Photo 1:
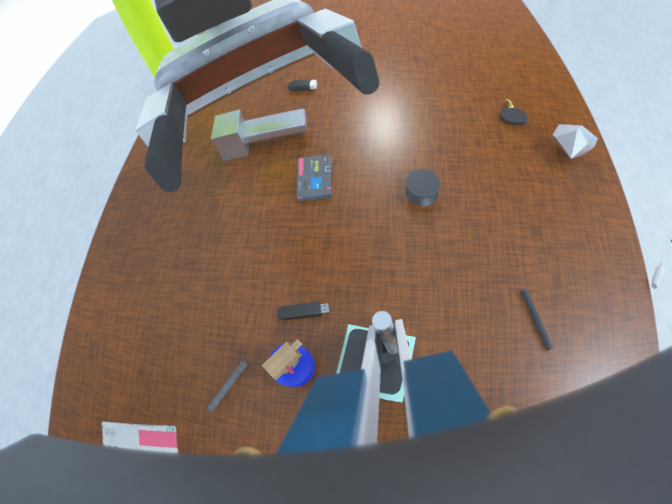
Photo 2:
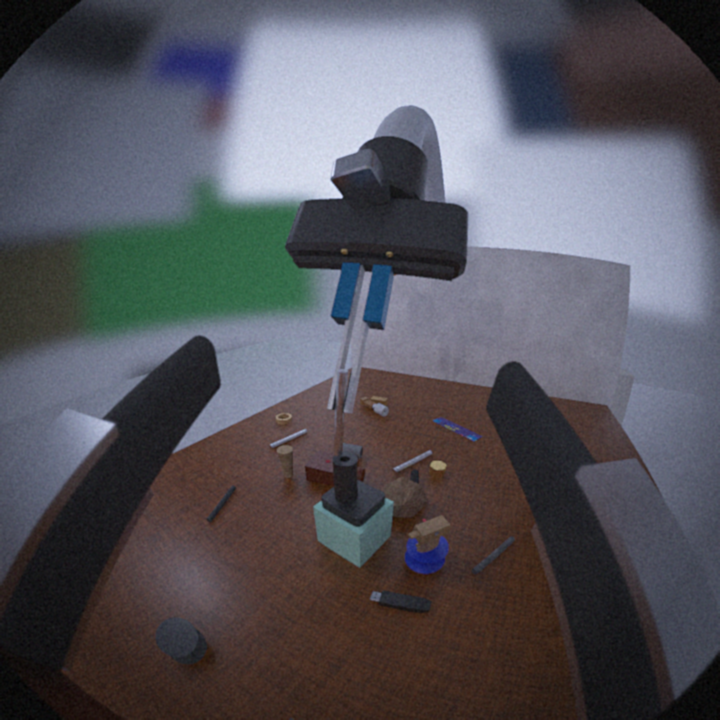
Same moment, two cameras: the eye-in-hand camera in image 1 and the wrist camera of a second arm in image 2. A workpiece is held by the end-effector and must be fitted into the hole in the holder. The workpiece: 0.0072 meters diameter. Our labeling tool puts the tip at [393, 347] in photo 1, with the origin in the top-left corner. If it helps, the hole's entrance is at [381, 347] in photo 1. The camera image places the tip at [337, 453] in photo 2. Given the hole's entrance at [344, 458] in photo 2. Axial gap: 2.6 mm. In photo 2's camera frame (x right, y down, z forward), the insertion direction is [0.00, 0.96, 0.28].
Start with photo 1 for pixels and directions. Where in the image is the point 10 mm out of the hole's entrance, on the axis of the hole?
[381, 344]

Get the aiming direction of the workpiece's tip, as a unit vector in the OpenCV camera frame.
[0.22, 0.42, 0.88]

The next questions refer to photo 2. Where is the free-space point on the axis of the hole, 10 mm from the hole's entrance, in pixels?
[344, 447]

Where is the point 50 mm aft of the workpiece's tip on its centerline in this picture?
[341, 393]

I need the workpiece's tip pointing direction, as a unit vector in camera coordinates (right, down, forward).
[-0.08, 0.95, 0.31]

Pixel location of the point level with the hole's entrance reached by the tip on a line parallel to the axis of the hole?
[337, 456]

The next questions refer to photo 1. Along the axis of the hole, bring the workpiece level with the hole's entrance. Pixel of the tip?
[393, 348]

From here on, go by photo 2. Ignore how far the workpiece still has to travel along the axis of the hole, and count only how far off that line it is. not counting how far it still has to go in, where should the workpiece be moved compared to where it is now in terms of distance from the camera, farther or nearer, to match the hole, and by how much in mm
nearer, 4.1 mm

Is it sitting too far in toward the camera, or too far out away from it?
Too far out away from it

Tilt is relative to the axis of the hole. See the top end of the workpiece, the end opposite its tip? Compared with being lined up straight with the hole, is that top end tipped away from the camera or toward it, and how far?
Toward the camera, 2.6 degrees.

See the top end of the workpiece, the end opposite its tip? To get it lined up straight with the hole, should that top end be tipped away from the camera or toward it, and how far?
Away from the camera, 2.6 degrees.

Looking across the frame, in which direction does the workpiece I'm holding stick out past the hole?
To the left.

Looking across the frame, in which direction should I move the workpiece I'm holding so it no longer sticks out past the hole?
To the right.

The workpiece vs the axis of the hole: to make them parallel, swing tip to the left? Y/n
no
